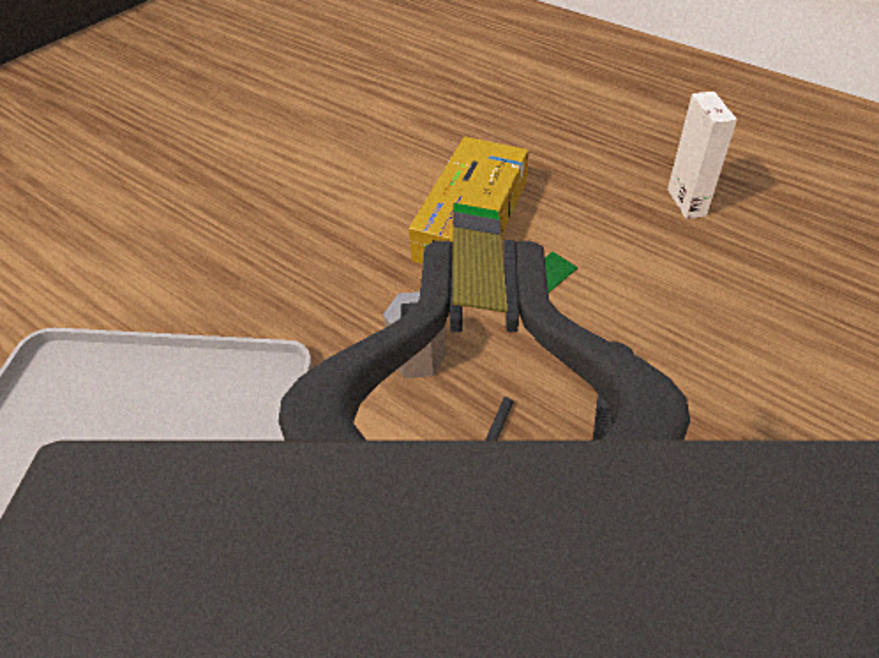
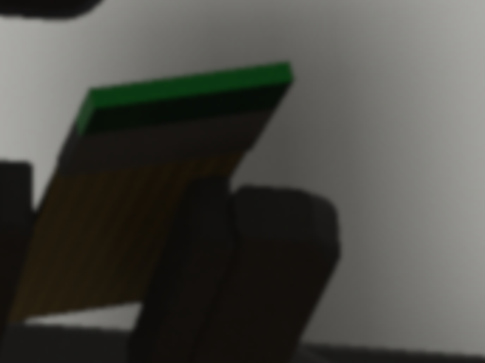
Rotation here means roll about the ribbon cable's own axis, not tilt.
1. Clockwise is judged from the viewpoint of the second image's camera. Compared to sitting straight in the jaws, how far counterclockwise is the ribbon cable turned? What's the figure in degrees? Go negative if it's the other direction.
14
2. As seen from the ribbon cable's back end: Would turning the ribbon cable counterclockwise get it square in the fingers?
yes
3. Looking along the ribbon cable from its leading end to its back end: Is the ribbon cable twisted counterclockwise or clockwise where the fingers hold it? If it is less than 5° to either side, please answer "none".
counterclockwise
